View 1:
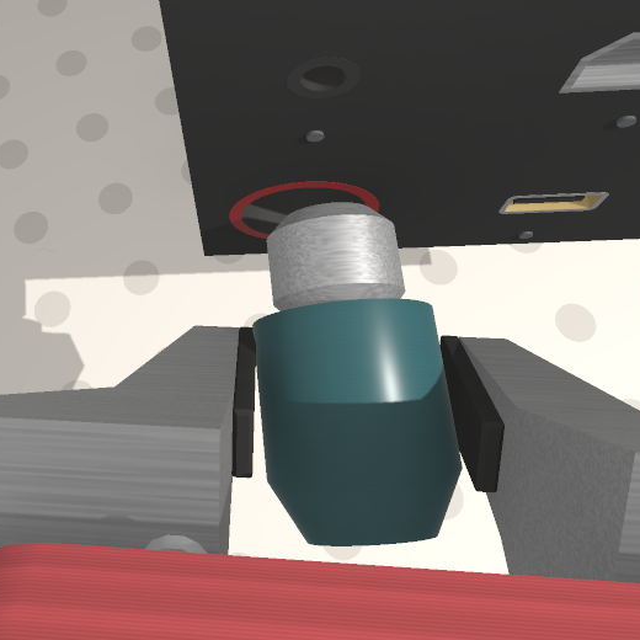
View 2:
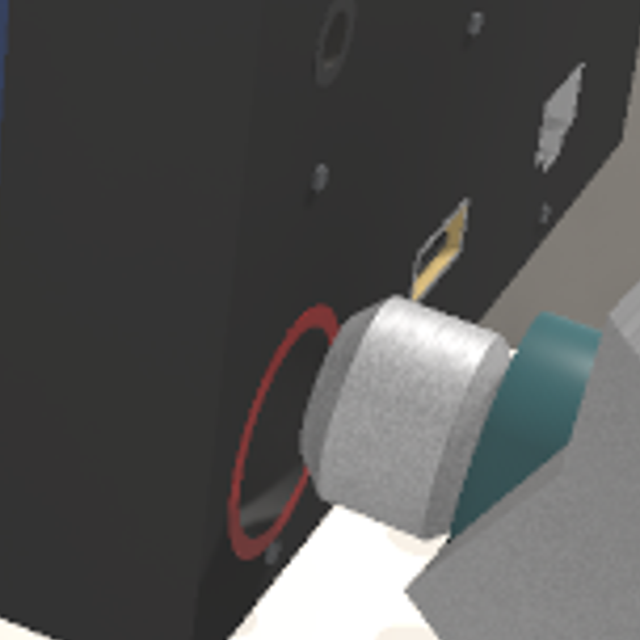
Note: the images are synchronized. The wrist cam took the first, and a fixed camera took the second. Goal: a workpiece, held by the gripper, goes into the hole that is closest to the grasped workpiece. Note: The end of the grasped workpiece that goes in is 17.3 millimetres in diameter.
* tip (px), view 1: [327, 217]
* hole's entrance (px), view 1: [303, 213]
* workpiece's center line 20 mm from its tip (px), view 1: [347, 365]
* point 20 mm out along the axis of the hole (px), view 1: [315, 352]
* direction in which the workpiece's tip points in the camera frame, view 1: [-0.07, -0.92, 0.38]
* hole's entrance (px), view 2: [285, 431]
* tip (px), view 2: [330, 385]
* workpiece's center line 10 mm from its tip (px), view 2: [447, 431]
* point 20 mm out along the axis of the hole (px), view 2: [523, 515]
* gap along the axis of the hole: 2.2 mm
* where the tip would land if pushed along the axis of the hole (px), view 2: [304, 377]
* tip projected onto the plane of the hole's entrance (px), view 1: [325, 202]

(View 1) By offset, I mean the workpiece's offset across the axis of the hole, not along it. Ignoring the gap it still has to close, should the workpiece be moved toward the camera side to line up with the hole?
No

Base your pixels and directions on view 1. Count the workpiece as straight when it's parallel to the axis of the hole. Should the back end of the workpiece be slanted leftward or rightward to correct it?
It should be slanted leftward.

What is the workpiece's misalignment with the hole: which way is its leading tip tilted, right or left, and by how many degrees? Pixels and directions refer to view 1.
Left, 2 degrees

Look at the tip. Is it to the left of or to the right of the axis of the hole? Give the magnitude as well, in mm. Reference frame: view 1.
3.3 mm right

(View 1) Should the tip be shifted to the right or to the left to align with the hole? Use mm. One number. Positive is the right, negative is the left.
-3.3

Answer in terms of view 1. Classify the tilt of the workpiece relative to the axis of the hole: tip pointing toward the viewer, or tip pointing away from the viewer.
toward

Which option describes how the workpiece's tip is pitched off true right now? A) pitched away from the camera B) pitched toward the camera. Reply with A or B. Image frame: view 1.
B

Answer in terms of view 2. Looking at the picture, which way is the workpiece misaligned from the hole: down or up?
Up
